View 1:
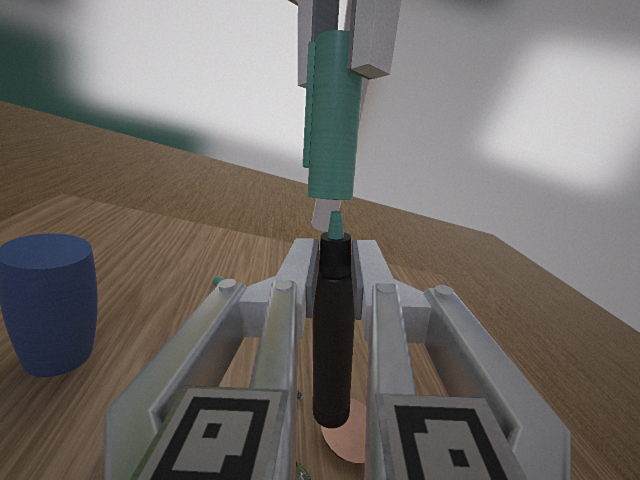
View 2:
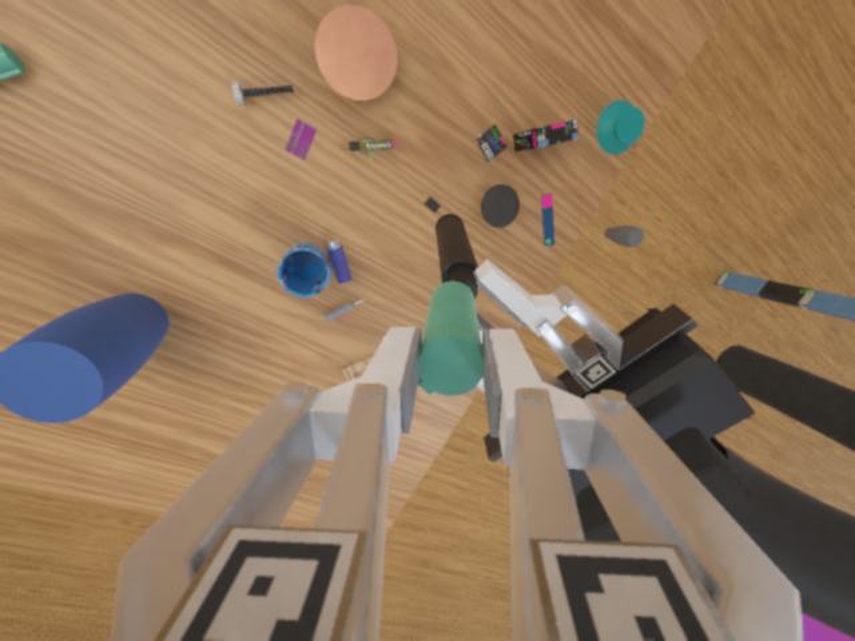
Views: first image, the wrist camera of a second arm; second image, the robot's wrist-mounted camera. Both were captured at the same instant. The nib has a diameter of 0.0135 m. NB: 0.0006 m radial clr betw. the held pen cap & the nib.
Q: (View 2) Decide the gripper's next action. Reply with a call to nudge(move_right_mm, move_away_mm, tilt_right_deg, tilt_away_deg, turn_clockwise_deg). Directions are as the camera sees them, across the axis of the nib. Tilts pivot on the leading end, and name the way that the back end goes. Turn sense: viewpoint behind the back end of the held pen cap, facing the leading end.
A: nudge(5.7, 3.7, 3, 9, 0)
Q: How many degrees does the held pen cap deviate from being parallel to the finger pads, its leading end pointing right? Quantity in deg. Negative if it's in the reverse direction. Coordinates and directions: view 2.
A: 0.0
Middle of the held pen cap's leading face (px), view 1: (329, 198)
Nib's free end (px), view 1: (336, 212)
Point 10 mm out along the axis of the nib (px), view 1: (336, 186)
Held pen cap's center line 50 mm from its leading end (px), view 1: (339, 59)
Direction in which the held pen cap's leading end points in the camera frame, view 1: [-0.07, 0.97, 0.22]
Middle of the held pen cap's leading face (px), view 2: (452, 302)
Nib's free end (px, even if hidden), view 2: (466, 303)
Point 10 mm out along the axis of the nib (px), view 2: (469, 314)
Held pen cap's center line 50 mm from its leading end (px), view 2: (451, 358)
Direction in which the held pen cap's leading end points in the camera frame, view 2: [0.05, -0.37, 0.93]
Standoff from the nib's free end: 4.0 mm
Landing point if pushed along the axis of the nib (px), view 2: (451, 298)
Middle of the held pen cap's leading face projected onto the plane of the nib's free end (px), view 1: (329, 207)
